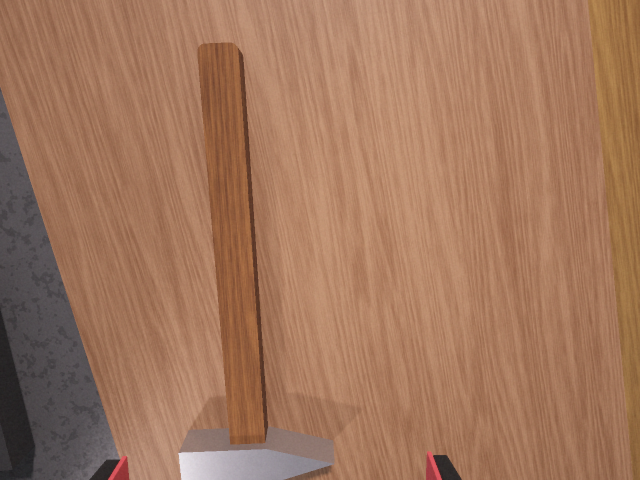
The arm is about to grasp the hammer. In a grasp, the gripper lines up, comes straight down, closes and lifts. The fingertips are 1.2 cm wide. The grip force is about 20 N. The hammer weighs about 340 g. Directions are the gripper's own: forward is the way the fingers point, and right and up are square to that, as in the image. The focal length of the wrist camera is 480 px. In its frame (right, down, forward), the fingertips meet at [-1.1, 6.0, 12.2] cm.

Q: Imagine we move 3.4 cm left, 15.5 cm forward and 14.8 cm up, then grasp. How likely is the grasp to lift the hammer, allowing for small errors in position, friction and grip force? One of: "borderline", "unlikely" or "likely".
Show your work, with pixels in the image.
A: Open fingertips: [153, 15] and [299, 14]
Their height above the table: 0.9 cm
Way in: clear.
Between the pads: nothing. They close 0.9 cm to the side of it.
Answer: unlikely

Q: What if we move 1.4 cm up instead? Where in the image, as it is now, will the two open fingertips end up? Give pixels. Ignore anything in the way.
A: [124, 427] and [427, 423]
